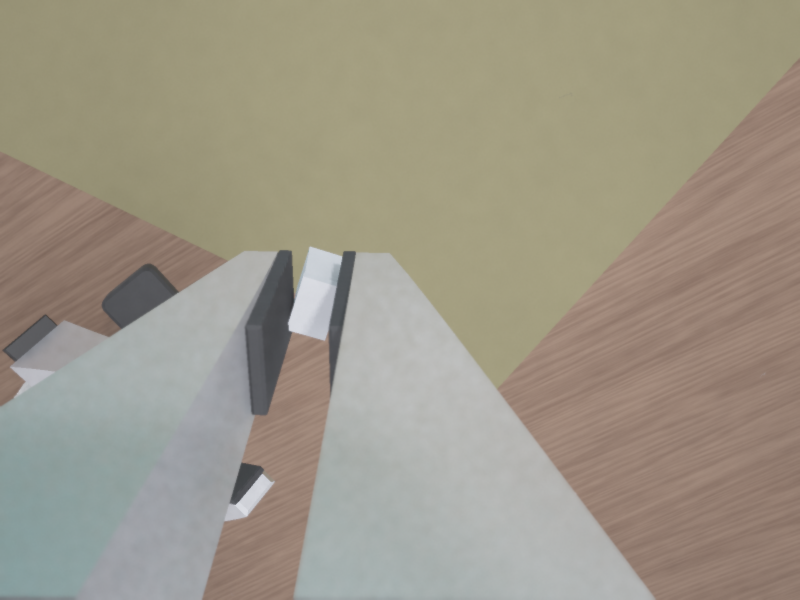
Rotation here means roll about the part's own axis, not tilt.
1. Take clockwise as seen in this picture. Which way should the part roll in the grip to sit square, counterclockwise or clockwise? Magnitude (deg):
18.3° counterclockwise
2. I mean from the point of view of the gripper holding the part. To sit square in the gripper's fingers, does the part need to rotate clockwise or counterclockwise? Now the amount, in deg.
18.3° counterclockwise
